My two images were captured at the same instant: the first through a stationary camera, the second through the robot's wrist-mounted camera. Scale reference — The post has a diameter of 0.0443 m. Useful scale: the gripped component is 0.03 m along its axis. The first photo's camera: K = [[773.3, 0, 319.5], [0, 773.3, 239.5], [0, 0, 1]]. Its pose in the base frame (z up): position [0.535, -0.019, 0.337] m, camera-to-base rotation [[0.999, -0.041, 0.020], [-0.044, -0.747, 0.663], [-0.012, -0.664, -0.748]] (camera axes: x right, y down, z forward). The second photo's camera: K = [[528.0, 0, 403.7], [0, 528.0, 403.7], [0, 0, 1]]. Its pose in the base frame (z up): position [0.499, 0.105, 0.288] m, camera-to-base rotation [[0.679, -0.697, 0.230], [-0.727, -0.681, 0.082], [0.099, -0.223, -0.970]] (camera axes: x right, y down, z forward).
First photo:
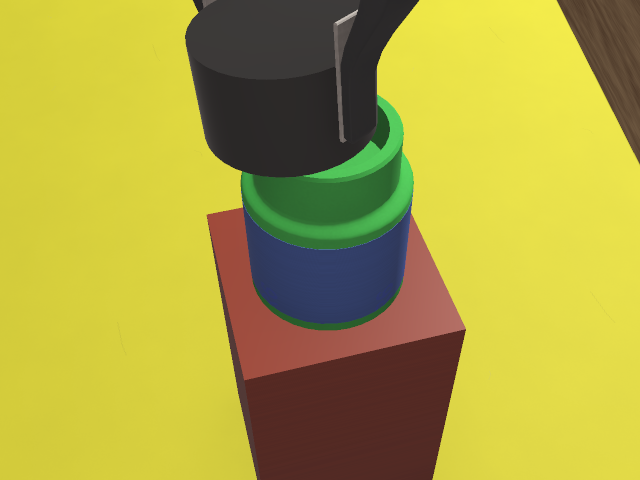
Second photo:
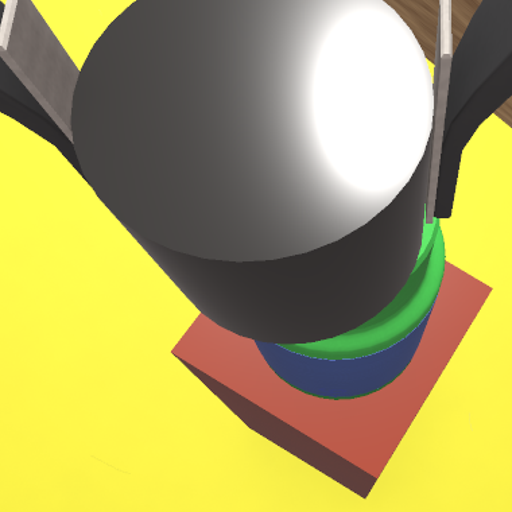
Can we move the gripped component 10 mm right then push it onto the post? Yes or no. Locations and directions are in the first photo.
No. Tilt the gripped component's upper end 3° right and 4° closer to the camera, pivoting on its bottom. Then make that move, and push it straight on.
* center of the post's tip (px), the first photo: (326, 127)
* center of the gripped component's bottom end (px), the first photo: (290, 122)
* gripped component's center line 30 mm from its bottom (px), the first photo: (280, 27)
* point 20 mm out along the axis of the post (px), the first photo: (326, 69)
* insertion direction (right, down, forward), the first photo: [0.01, 0.66, 0.75]
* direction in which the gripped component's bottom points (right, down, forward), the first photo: [0.06, 0.71, 0.70]
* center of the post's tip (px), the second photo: (332, 198)
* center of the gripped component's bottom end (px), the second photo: (295, 224)
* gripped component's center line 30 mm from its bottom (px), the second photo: (254, 99)
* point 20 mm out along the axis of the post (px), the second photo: (328, 125)
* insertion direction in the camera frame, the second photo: [-0.10, 0.22, 0.97]
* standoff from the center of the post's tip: 2 mm
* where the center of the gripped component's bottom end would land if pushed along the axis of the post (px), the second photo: (296, 230)
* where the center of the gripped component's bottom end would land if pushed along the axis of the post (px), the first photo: (291, 128)
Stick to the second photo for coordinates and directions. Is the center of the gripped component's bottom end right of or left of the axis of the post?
left
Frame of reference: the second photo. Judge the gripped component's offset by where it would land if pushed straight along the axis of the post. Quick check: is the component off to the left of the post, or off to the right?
It's off to the left.
